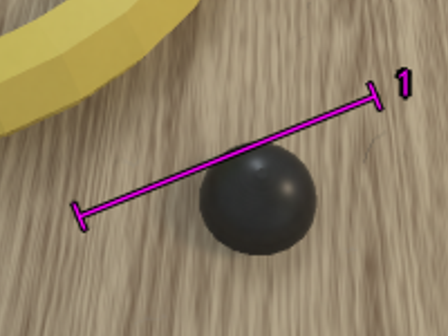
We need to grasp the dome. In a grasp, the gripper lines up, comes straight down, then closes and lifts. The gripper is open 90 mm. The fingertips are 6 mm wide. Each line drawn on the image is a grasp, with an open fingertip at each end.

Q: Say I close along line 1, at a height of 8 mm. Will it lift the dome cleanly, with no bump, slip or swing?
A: No.
